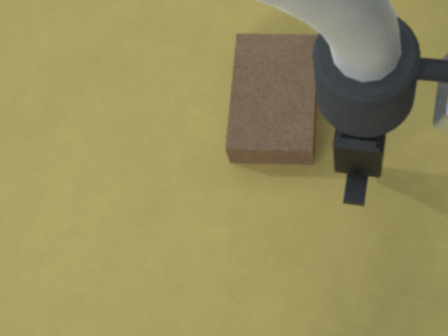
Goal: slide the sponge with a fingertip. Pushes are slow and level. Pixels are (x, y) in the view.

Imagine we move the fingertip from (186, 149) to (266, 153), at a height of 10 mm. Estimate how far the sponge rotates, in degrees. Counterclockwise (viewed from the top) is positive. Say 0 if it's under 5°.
23
